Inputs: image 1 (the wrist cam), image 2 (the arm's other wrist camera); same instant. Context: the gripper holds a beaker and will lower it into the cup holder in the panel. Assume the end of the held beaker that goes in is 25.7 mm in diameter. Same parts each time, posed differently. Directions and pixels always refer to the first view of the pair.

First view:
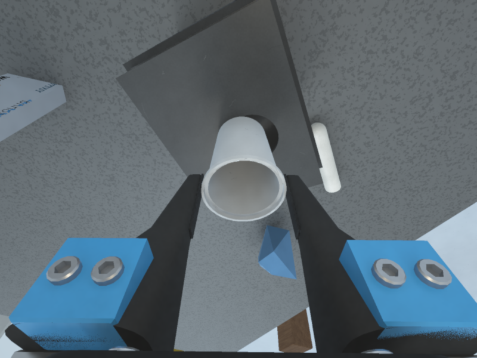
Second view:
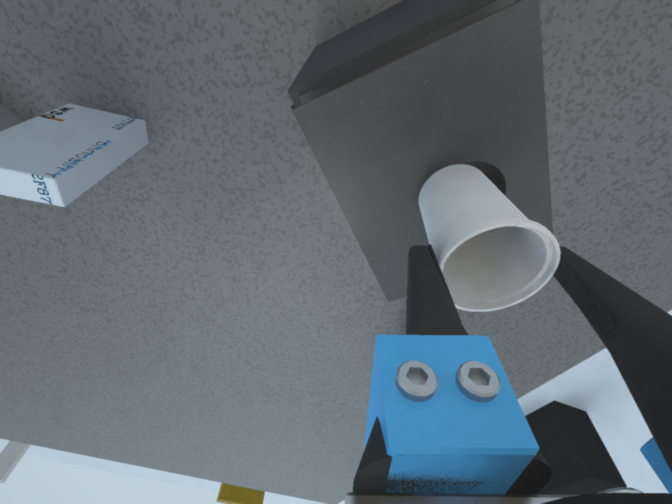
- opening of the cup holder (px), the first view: (252, 139)
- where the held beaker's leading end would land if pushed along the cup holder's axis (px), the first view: (241, 138)

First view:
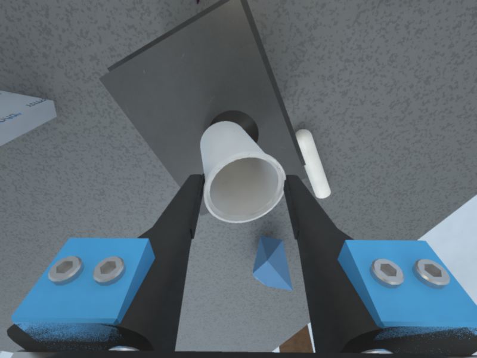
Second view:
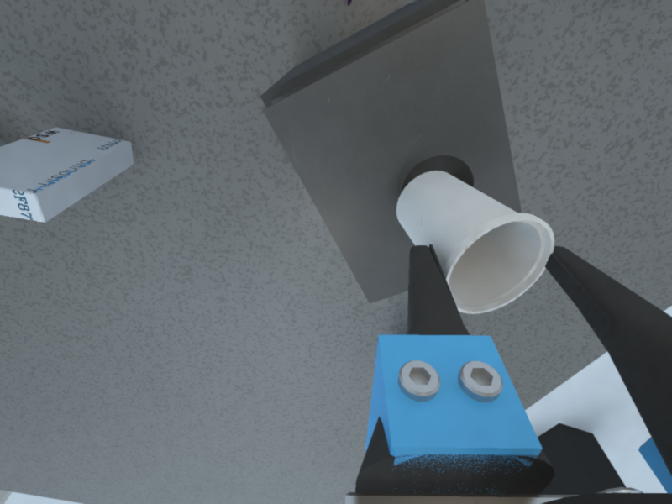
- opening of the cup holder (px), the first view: (233, 135)
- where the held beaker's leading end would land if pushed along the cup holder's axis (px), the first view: (224, 139)

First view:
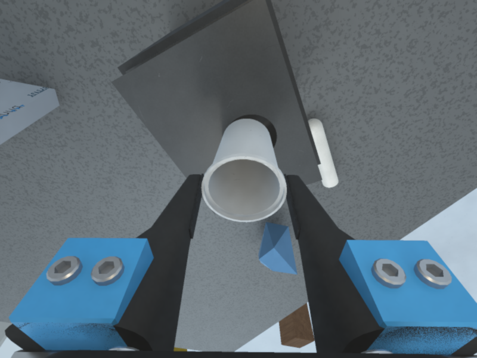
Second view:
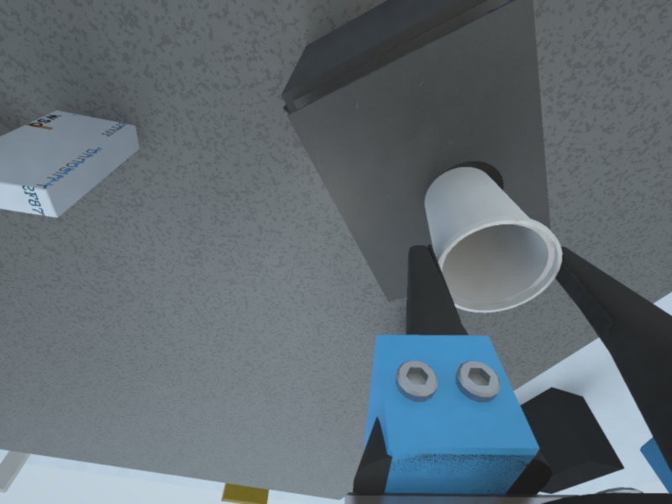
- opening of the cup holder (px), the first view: (250, 138)
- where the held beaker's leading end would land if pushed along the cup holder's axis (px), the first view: (246, 140)

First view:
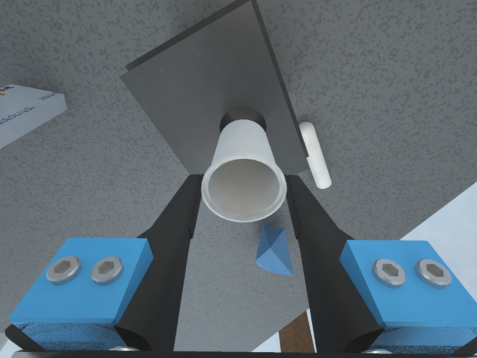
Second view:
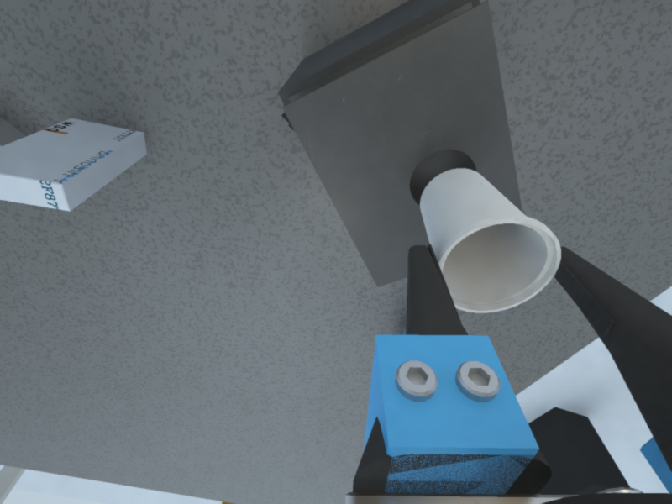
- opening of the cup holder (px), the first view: (242, 129)
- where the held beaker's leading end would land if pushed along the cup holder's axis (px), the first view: (242, 129)

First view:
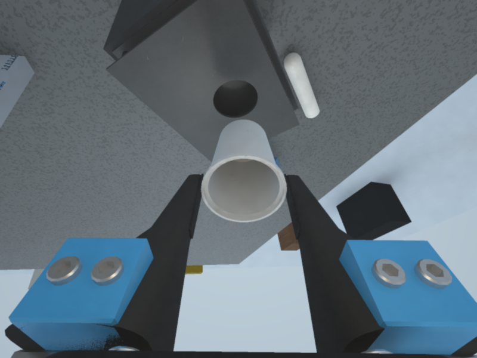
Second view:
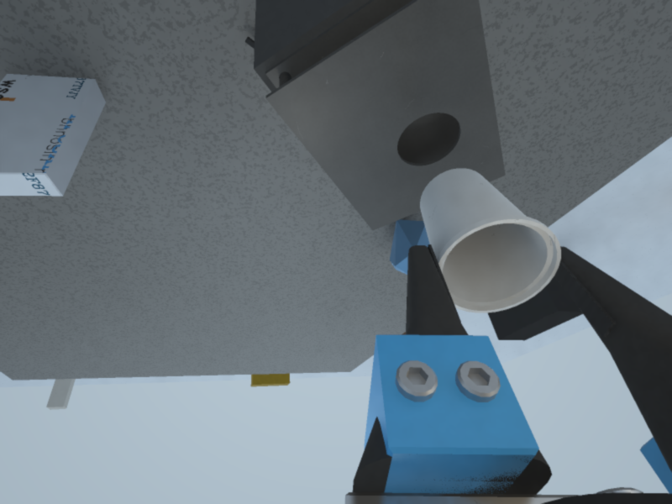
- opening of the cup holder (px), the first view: (235, 100)
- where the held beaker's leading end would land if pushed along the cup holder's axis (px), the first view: (235, 100)

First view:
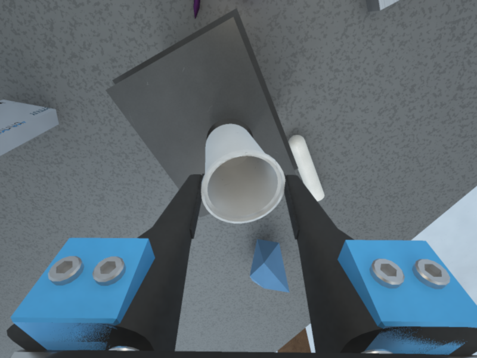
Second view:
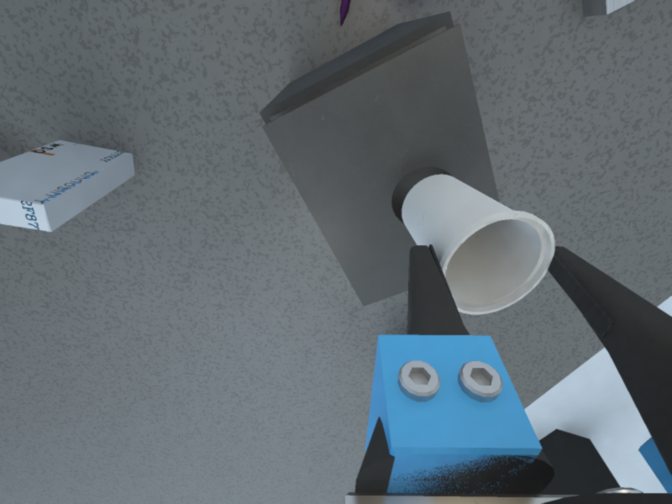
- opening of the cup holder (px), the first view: (229, 141)
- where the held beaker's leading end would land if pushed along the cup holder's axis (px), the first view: (230, 137)
